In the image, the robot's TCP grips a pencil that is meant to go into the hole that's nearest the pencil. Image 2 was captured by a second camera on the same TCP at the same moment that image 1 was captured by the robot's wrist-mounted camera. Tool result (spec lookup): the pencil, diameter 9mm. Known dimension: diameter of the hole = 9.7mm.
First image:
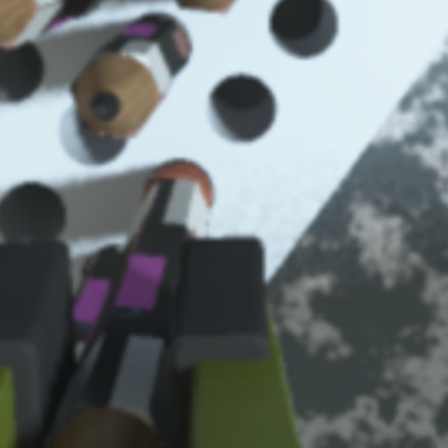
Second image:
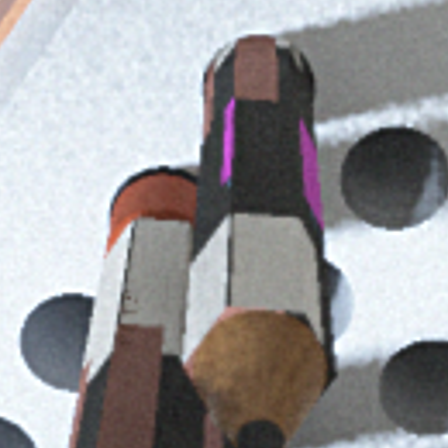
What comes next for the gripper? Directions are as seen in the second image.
It's lined up and straight, so push it straight in.
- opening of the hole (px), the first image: (179, 193)
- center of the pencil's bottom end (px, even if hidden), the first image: (179, 193)
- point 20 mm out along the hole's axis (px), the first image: (170, 228)
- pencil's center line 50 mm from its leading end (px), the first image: (150, 301)
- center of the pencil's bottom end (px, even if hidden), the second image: (163, 219)
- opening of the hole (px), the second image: (164, 218)
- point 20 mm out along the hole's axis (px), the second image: (152, 316)
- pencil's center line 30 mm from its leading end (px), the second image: (144, 378)
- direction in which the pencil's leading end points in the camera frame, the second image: [-0.02, -0.29, 0.96]
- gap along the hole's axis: 0.2 mm
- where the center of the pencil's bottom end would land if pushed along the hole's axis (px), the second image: (163, 218)
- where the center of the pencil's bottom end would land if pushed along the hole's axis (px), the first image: (179, 193)
